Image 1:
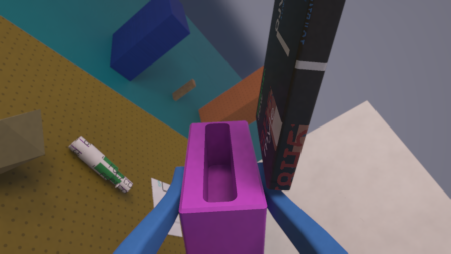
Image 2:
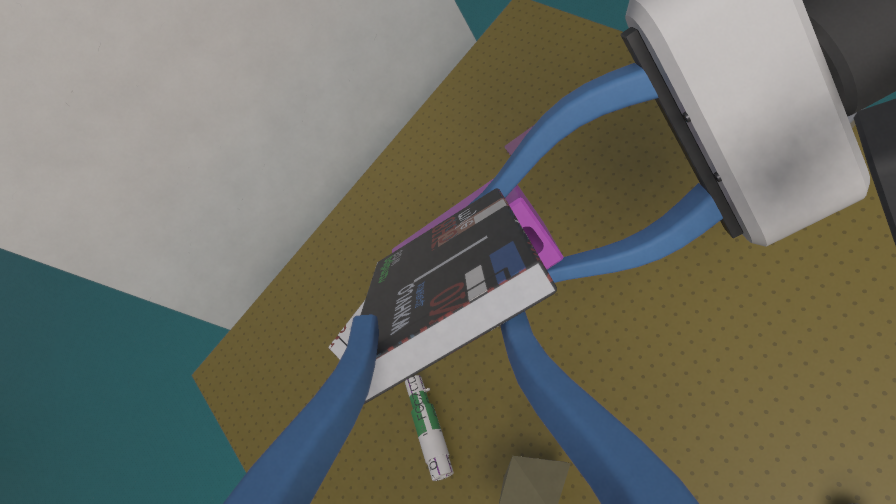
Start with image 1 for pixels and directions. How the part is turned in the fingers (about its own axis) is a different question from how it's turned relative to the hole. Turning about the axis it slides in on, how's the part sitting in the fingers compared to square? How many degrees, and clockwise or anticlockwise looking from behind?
29.6 degrees anticlockwise

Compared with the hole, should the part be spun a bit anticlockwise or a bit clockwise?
anticlockwise

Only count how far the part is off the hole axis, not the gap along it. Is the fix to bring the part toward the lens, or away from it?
Toward the lens, 3.0 mm.

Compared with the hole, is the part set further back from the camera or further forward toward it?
Further back

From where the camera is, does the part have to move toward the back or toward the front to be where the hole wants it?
front

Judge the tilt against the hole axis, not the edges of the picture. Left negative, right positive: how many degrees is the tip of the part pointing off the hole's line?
-6.6°

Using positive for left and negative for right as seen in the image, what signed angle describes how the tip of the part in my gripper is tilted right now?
6.6°

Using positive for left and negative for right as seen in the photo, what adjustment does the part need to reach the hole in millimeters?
+31.7 mm

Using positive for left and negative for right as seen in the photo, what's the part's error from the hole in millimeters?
-31.7 mm

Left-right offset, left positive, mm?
-31.7 mm

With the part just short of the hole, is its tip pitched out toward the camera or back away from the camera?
Back away from the camera

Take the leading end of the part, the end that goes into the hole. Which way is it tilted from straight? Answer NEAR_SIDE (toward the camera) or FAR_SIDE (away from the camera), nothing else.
FAR_SIDE

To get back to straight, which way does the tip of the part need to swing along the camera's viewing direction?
Toward the camera
